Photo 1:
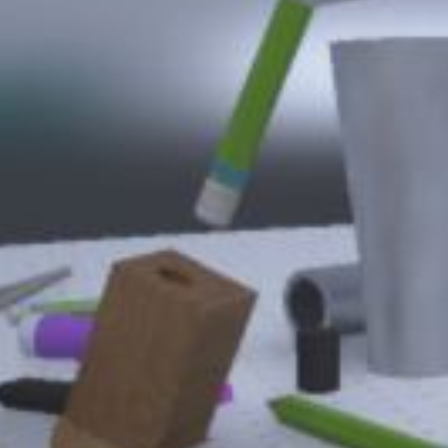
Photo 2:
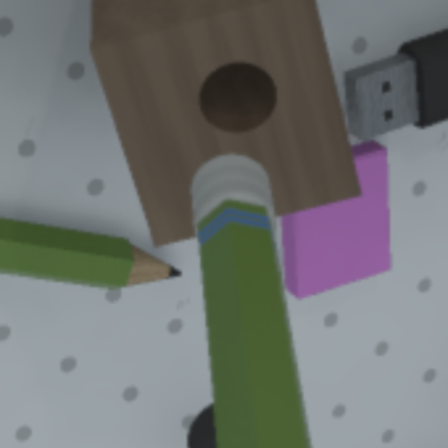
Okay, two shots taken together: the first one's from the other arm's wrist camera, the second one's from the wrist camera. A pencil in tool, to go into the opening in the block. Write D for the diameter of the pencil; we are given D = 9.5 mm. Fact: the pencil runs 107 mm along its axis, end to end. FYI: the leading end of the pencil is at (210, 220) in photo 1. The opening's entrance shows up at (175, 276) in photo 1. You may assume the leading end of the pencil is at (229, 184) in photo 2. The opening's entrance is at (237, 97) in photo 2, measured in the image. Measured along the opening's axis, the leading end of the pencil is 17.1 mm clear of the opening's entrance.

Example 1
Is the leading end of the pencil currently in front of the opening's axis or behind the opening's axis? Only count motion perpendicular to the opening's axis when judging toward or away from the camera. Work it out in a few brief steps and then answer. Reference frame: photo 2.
Photo 2: leading end at (229, 184), opening at (237, 97)
Photo 1: leading end at (210, 220), opening at (175, 276)
Let g be the gap along the axis, d the offset away from photo 2's camera, and s the offset to the right in photo 2
s ≈ -2.6 mm
In photo 2 it looks 10.2 mm out along the axis: 0.44 g + 0.9 d + 0.01 s = 10.2
In photo 1 it looks 16.6 mm out along the axis: 0.95 g + 0.27 d + 0.16 s = 16.6
Solving: g = 17.1 mm, d = 3.0 mm
=> Behind

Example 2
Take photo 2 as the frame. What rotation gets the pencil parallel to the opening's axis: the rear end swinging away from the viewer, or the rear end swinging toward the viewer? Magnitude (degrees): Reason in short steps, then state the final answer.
Leading end at (229, 184)
30 mm back along its center line: (249, 331)
If it were straight, that would be at (249, 325)
The difference has a component of 6.3 px away from the viewer
At about 7.88 px/mm, that's 6.3 / 7.88 = 0.8 mm
Its rear end leans asin(0.8 / 30) = 2° that way, so its leading end points toward the viewer
=> 2° toward
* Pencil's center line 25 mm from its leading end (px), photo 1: (245, 131)
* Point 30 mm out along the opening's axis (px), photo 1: (213, 170)
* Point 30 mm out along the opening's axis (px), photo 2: (257, 214)
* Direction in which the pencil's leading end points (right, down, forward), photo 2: [0.00, -0.54, 0.84]
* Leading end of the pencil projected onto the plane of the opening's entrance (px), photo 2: (221, 120)
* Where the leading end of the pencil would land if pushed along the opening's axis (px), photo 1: (189, 279)
